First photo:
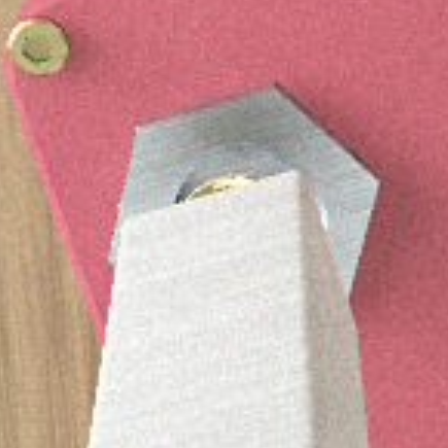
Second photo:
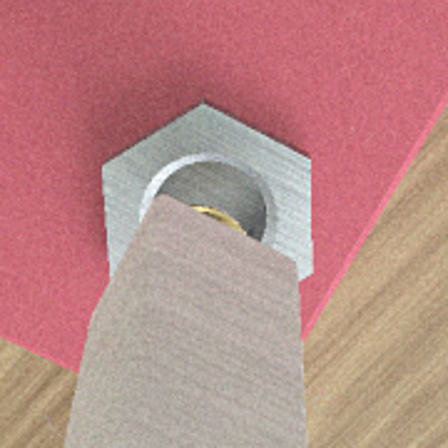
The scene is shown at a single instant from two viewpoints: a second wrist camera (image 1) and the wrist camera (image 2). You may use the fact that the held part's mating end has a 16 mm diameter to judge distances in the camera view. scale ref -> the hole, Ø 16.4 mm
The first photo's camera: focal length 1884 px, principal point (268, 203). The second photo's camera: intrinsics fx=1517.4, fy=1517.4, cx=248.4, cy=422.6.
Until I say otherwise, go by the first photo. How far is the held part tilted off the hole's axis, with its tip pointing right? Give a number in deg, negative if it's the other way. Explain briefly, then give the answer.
Tip at (241, 238)
50 mm back along its center line: (238, 439)
If it were straight, that would be at (238, 439)
The difference has a component of 0.1 px right
At about 11.64 px/mm, that's 0.1 / 11.64 = 0.0 mm
Its rear end leans asin(0.0 / 50) = 0° that way
Answer: 0

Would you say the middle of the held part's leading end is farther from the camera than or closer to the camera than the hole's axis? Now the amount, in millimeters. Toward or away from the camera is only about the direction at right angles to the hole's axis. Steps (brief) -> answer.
The first photo: tip at (241, 238), hole at (242, 221)
The second photo: tip at (196, 259), hole at (208, 220)
Let g be the gap along the axis, d the offset away from the first photo's camera, and s the offset to the right in the first photo
s ≈ -0.1 mm
In the first photo it looks 1.9 mm out along the axis: 0.34 g + 0.94 d = 1.9
In the second photo it looks 5.3 mm out along the axis: 0.32 g - 0.71 d - 0.63 s = 5.3
Solving: g = 11.6 mm, d = -2.2 mm
Answer: 2.2 mm closer
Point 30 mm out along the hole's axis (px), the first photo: (241, 320)
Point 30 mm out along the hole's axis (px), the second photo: (203, 299)
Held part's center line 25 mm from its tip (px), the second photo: (190, 332)
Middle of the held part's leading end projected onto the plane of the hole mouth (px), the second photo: (198, 231)
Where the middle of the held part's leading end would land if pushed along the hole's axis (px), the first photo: (241, 204)
